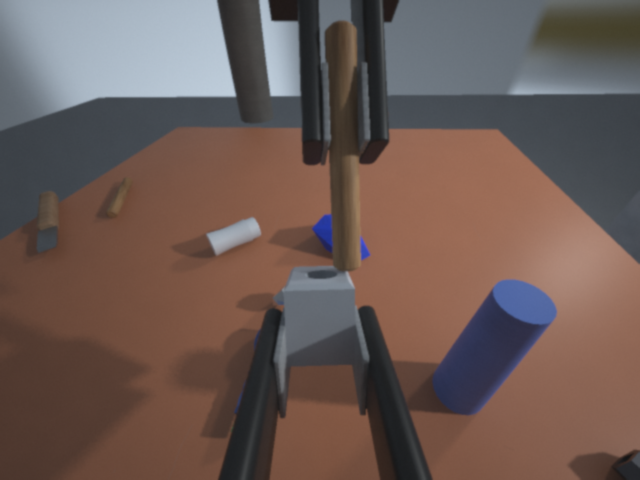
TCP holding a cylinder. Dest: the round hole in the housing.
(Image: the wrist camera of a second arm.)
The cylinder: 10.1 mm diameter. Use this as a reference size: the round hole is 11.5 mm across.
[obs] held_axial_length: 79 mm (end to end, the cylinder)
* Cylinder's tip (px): [347, 268]
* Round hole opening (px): [321, 274]
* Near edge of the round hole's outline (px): [320, 279]
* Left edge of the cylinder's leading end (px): [337, 269]
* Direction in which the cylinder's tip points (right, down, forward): [0.05, 0.98, 0.18]
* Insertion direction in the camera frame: [0.03, 0.99, 0.15]
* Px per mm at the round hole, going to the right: 2.8
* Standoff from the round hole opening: 1.0 mm
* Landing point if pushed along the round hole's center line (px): [347, 271]

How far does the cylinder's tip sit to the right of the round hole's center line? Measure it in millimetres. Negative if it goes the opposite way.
9.3

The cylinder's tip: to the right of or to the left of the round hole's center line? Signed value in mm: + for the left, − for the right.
-9.3

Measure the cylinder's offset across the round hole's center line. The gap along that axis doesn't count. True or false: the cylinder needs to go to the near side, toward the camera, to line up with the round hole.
True

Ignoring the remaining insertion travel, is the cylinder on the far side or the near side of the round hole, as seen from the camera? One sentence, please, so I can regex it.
It is on the far side.

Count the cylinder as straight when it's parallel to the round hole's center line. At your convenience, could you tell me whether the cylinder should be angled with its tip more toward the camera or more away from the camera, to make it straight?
Toward

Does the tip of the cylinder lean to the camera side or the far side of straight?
It leans to the far side, by 2°.

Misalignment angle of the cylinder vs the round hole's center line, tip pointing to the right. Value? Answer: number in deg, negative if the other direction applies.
1
